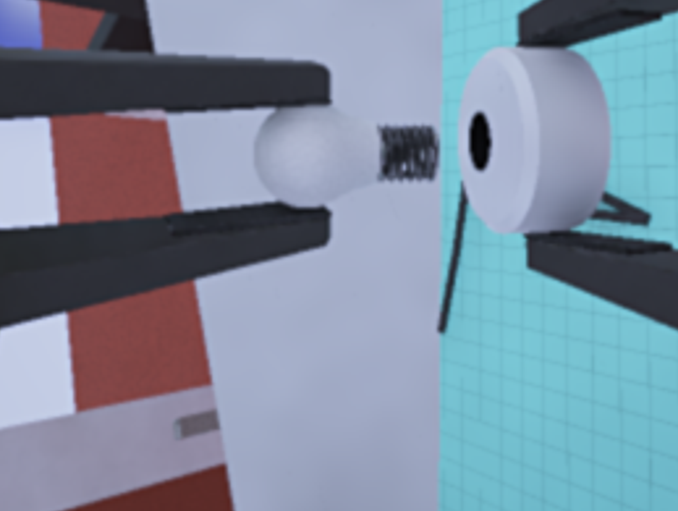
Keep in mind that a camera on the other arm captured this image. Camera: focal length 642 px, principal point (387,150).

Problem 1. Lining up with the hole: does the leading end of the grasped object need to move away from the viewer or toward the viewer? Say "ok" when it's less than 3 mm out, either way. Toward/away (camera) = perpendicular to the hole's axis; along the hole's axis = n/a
ok
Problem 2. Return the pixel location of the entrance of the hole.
(479,141)
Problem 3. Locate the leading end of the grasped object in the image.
(432,153)
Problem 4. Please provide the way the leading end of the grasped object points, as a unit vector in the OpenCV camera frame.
[0.98, 0.00, 0.20]
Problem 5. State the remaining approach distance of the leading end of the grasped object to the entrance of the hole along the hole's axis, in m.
0.0100 m
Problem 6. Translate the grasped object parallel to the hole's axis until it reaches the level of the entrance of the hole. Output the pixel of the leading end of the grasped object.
(478,152)
